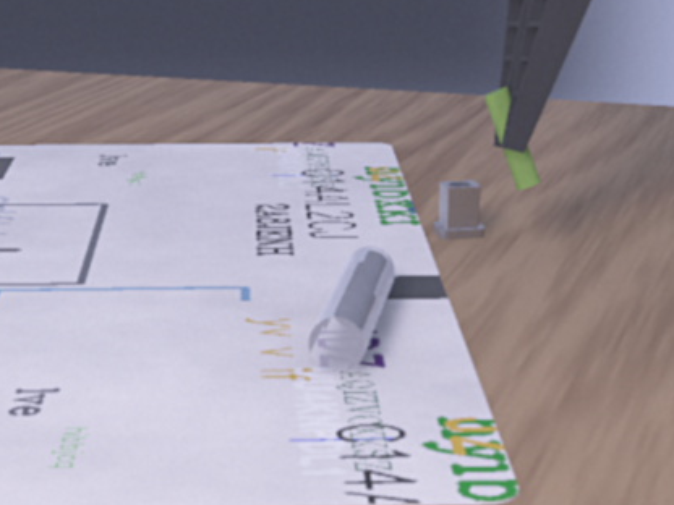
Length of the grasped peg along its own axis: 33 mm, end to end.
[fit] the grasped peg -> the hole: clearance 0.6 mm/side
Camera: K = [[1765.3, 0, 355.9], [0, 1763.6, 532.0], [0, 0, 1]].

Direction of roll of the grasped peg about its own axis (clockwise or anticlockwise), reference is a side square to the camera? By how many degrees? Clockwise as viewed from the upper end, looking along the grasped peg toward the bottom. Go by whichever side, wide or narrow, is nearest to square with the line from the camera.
Unclear from this view: somewhere between 0° and 31° anticlockwise. A closer look or another angle would help.
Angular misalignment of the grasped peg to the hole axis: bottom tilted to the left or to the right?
right
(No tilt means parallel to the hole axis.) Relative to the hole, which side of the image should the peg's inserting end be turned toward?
Left
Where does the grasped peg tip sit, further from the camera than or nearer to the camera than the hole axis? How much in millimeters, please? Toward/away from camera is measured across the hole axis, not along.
Unclear from this view: probably between 44.0 mm nearer and 33.0 mm nearer. A closer look or another angle would help.
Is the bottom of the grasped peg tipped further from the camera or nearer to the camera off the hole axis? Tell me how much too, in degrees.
nearer, 2°
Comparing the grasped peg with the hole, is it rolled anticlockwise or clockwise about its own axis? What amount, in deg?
Can't tell exactly from this view: somewhere between 20° clockwise and 11° anticlockwise. A closer look or another angle would help.
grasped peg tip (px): (528,185)
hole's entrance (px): (460,184)
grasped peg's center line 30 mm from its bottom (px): (499,101)
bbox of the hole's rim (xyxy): [447, 181, 473, 186]
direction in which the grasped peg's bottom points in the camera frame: [0.36, 0.87, 0.33]
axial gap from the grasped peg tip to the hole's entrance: 7.9 mm
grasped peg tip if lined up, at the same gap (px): (460,162)
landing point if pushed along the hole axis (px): (527,208)
